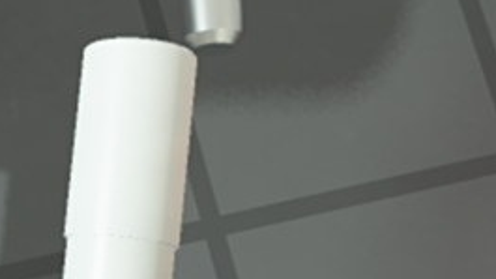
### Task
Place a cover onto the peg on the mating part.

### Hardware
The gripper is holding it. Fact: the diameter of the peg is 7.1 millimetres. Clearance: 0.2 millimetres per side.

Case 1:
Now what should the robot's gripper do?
Tilt the cover's back end 8° right and 3° toward the camera, pivoting on its leading end. Shift the cover 8.1 mm right and 4.8 mm away from the camera. Then guide it straight on.
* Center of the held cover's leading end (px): (140, 53)
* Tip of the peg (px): (214, 49)
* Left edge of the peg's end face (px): (192, 50)
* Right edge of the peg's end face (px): (235, 47)
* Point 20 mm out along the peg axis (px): (225, 220)
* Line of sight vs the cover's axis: 75°
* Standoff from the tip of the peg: 1.4 mm
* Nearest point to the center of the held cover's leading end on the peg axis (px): (214, 60)
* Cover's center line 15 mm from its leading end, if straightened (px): (147, 184)
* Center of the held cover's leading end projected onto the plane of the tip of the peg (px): (139, 41)
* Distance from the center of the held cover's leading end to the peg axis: 9.4 mm
